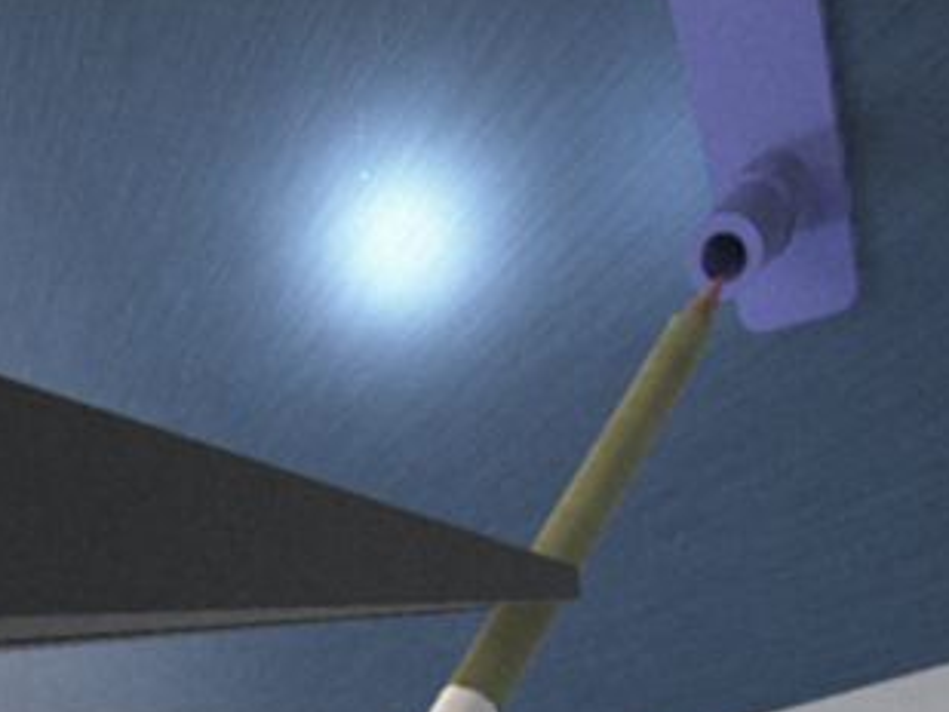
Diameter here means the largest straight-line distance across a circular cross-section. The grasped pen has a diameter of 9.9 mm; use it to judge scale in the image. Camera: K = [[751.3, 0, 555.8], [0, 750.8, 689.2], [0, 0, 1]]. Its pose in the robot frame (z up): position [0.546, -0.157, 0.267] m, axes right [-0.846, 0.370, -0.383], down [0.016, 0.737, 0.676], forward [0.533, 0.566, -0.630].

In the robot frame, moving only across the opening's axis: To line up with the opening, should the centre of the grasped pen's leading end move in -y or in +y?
-y
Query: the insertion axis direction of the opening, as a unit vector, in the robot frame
[0.00, 0.00, -1.00]
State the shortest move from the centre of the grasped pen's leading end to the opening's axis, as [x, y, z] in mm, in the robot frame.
[1.4, -2.2, 0.0]
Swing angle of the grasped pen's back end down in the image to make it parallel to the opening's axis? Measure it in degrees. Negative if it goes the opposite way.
-13
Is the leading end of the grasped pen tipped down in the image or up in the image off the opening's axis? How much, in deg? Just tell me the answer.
up, 13°
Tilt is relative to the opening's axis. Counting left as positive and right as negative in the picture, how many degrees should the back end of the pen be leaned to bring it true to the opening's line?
-3°
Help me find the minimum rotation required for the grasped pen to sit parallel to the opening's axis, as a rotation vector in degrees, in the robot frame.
[10, -8, 0]
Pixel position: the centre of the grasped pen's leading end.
[722, 277]
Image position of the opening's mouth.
[723, 258]
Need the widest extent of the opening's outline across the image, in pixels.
53 px
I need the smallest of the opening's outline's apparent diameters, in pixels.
47 px
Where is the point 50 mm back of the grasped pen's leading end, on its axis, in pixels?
[644, 409]
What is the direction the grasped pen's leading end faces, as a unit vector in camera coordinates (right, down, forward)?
[0.42, -0.79, 0.44]
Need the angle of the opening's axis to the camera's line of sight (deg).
20°
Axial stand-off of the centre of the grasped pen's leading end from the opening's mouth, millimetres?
9.0 mm
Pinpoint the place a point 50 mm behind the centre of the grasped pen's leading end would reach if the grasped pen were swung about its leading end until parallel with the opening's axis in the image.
[660, 362]
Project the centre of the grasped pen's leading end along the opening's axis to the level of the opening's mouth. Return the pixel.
[731, 265]
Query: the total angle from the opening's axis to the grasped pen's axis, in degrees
13°
